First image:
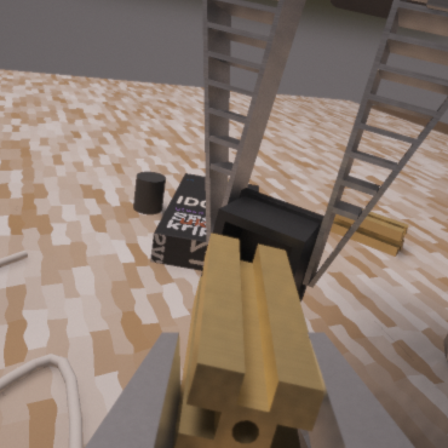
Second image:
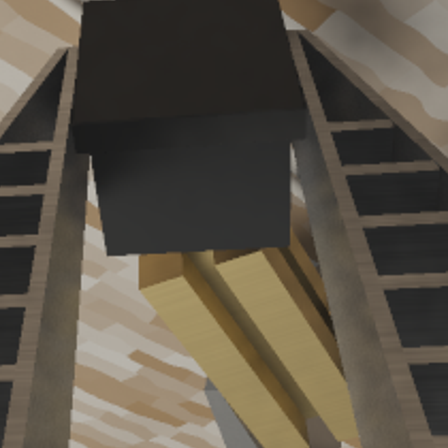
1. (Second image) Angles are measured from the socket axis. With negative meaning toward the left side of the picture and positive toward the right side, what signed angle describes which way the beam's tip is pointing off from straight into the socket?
-22.4°
